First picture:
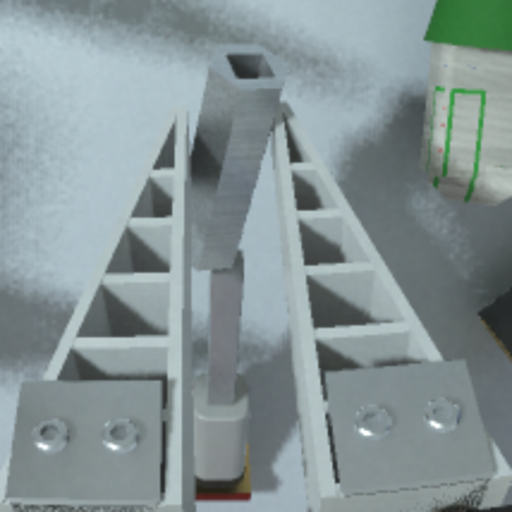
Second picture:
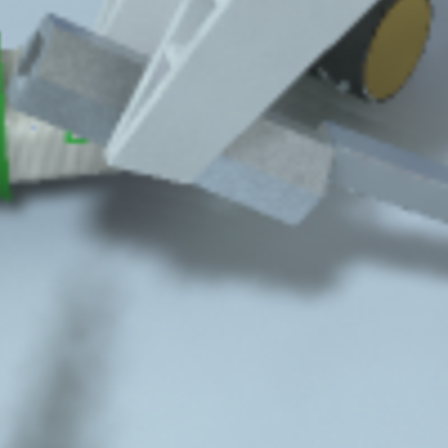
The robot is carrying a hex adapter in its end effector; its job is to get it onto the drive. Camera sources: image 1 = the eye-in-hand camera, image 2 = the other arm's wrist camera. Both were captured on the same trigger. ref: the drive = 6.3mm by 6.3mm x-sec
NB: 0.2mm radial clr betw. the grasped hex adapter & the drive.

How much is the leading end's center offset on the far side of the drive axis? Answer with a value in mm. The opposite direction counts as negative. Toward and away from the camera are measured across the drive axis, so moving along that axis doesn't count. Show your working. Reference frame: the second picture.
The second picture: leading end at [309, 179], drive at [318, 148]
The first picture: leading end at [205, 246], drive at [227, 261]
Let g be the gap along the axis, d the offset away from the second picture's camera, and s the offset downward in the second picture
s ≈ 4.5 mm
In the second picture it looks -0.2 mm out along the axis: 0.85 g + 0.52 d - 0.01 s = -0.2
In the first picture it looks -4.3 mm across the axis (right is positive): 0.83 d - 0.55 s = -4.3
Solving: g = 1.2 mm, d = -2.2 mm
Answer: -2.2
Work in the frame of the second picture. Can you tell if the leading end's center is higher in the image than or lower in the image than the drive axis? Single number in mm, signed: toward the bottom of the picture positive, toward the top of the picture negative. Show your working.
Leading end at [309, 179], drive at [318, 148]
Gap along the axis ≈ 1.1 mm
Pushed straight on, it lands at [315, 181]
Its miss has a component of 31.8 px toward the bottom of the picture
Scale that way ≈ 7.05 px/mm
Offset = 31.8 / 7.05 = 4.5 mm
Answer: 4.5
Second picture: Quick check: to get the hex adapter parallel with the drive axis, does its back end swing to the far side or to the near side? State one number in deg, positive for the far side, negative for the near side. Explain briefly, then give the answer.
Leading end at [309, 179]
30 mm back along its center line: [124, 100]
If it were straight, that would be at [128, 116]
The difference has a component of 11.9 px to the far side
At about 3.07 px/mm, that's 11.9 / 3.07 = 3.9 mm
Its back end leans asin(3.9 / 30) = 7° that way, so its leading end points to the near side
Answer: -7
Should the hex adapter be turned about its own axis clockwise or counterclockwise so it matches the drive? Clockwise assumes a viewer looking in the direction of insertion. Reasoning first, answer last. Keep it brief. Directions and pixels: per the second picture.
Across its leading end, its midline runs from [289, 216] to [329, 141]
Matched to the drive, that would run from [287, 211] to [332, 147]
So it's rolled about 16° counterclockwise
Answer: clockwise
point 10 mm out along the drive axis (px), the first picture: [229, 226]
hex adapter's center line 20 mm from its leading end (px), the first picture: [223, 173]
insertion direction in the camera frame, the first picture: [-0.08, 0.83, 0.56]
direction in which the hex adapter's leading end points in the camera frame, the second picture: [0.84, 0.43, 0.35]
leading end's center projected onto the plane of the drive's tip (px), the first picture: [205, 250]
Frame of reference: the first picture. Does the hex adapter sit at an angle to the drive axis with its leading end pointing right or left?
left
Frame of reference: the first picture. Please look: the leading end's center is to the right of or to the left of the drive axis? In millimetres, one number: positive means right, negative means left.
-4.3
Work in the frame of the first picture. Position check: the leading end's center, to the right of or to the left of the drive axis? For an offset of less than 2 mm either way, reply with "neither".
left
